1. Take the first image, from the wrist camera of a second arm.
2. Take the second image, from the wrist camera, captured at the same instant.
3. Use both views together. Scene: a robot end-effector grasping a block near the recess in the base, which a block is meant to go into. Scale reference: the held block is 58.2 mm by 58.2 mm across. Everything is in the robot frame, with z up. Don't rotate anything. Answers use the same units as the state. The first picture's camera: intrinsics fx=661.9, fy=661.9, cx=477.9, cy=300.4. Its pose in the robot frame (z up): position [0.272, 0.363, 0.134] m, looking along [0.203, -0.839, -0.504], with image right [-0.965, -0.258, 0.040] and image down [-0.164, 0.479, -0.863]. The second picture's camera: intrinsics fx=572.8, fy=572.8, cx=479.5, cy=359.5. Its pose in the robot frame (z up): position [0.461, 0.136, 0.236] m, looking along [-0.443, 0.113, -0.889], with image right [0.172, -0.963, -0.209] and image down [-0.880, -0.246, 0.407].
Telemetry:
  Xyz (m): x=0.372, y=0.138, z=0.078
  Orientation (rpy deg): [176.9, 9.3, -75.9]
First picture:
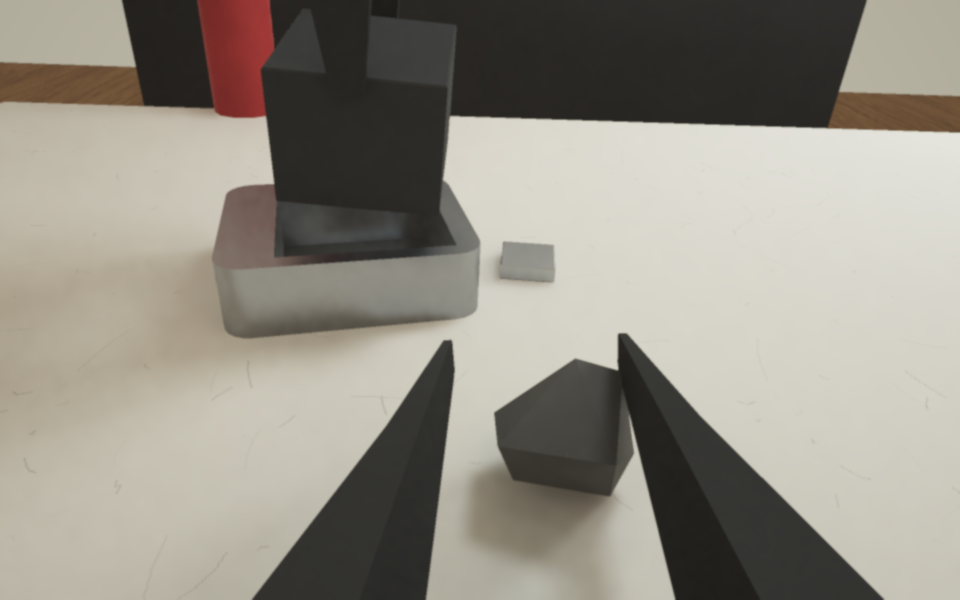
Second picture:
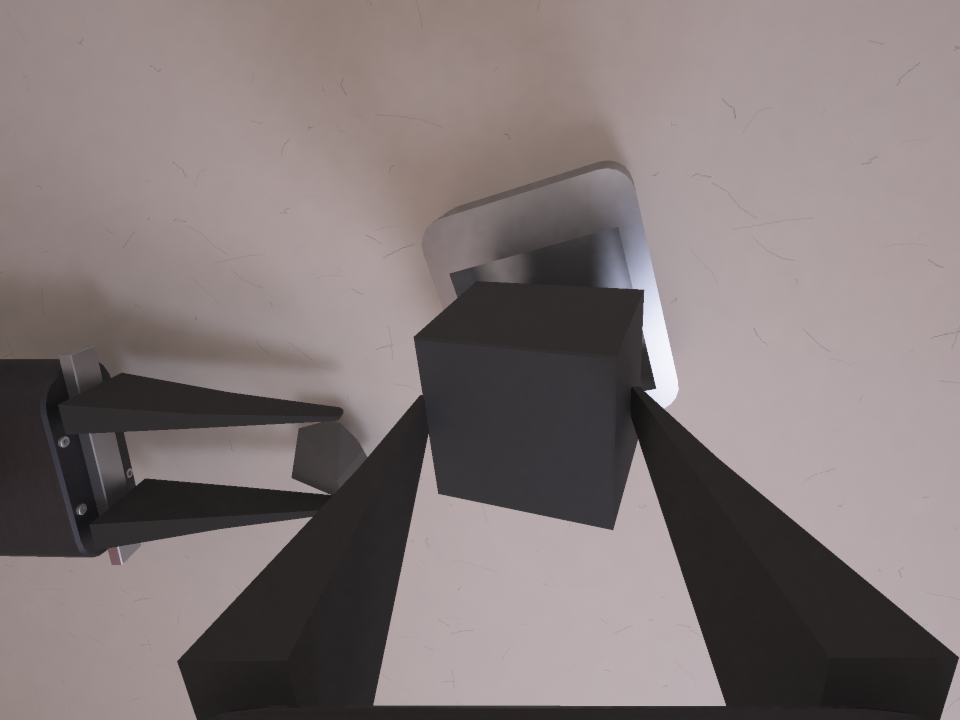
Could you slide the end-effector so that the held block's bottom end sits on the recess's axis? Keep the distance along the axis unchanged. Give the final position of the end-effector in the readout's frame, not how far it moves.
x=0.375, y=0.143, z=0.078
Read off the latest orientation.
[176.9, 9.3, -75.9]
